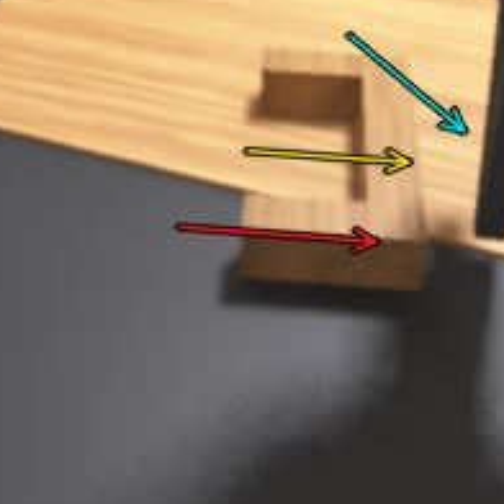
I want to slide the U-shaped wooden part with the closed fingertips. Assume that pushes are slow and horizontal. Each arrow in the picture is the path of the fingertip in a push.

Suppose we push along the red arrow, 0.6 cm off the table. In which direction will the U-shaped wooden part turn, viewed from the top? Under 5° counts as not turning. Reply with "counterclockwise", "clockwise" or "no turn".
counterclockwise
